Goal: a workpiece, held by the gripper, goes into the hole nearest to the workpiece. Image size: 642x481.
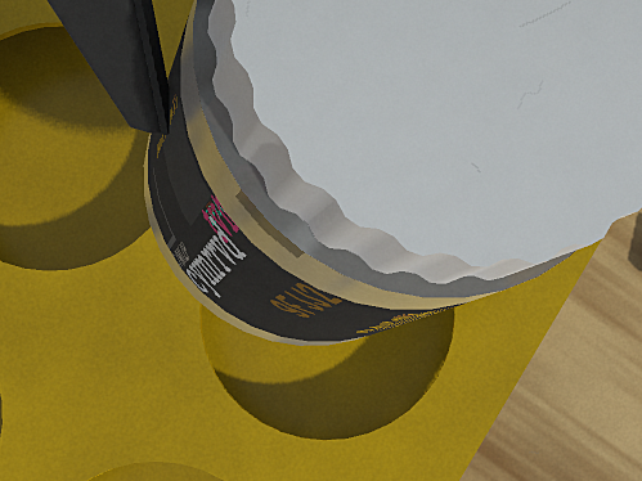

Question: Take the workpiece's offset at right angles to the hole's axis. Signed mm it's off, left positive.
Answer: 1.6 mm

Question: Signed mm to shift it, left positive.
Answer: -1.6 mm

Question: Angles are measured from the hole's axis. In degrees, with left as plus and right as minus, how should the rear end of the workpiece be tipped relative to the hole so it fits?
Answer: +15°

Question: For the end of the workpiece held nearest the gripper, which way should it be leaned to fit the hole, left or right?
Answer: left

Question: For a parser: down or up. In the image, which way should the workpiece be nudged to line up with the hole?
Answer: down

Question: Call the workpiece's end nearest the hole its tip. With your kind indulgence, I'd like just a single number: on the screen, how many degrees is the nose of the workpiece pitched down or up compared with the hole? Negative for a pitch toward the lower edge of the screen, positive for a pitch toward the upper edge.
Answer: -2°

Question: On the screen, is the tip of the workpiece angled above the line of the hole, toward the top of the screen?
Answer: No
